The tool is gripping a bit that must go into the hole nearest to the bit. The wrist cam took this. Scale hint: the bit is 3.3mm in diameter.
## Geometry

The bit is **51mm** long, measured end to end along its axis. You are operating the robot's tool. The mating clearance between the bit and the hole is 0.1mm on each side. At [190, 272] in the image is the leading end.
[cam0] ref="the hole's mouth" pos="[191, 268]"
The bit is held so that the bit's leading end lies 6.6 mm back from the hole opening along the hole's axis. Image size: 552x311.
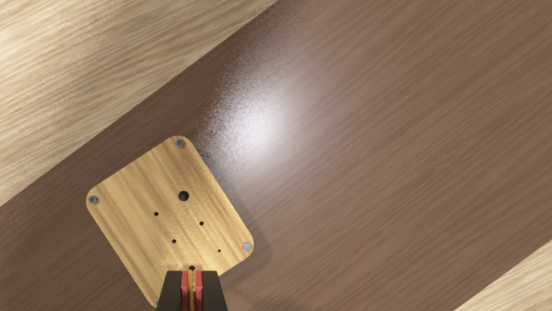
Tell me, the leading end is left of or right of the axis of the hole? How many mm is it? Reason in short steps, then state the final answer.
Leading end at [190, 272], hole at [191, 268]
Gap along the axis ≈ 6.6 mm
Pushed straight in, it lands at [190, 268]
Its miss has a component of 1.3 px left
Scale that way ≈ 1.83 px/mm
Offset = 1.3 / 1.83 = 0.7 mm
=> 0.7 mm left
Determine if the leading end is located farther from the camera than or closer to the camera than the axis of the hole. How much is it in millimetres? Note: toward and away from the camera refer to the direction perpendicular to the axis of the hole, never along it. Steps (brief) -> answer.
Leading end at [190, 272], hole at [191, 268]
Gap along the axis ≈ 6.6 mm
Pushed straight in, it lands at [190, 268]
Its miss has a component of 0.0 px closer to the camera
Scale that way ≈ 1.82 px/mm
Offset = 0.0 / 1.82 = 0.0 mm
=> 0.0 mm
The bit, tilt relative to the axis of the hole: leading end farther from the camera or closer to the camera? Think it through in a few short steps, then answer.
If it were straight, the bit would be seen about 17° from end-on
It's seen about 19° from end-on
Its back end leans 19 - 17 = 2° farther from the camera, so its leading end points closer to the camera
=> closer
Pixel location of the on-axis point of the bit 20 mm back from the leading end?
[191, 286]
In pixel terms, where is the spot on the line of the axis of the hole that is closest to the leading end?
[192, 272]
